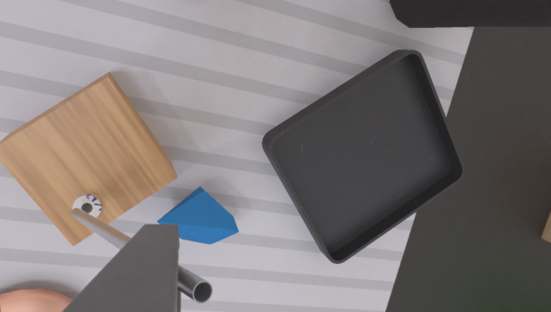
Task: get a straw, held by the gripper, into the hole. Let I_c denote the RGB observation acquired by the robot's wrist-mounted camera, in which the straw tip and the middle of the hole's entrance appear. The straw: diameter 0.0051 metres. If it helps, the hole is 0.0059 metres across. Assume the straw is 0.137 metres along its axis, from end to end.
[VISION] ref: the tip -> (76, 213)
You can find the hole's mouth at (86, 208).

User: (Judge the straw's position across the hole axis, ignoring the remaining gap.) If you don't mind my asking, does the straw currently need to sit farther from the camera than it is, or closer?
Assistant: farther
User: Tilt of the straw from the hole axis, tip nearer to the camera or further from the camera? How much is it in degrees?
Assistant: 16 deg further
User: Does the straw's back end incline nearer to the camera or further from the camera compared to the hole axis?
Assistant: nearer
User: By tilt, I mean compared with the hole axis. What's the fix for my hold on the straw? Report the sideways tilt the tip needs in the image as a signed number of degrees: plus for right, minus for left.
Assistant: 13°
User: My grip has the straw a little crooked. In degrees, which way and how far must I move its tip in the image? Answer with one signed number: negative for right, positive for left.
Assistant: -13°
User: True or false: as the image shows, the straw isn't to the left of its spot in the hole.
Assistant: False
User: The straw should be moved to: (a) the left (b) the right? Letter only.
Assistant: b
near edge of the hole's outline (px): (88, 203)
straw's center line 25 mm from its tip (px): (88, 220)
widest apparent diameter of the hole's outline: 12 px
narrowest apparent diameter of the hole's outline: 10 px
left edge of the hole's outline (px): (81, 207)
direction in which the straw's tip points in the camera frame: [-0.54, 0.00, 0.84]
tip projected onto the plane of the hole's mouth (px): (79, 201)
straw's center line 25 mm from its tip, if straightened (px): (71, 234)
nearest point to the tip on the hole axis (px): (84, 220)
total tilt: 21 deg
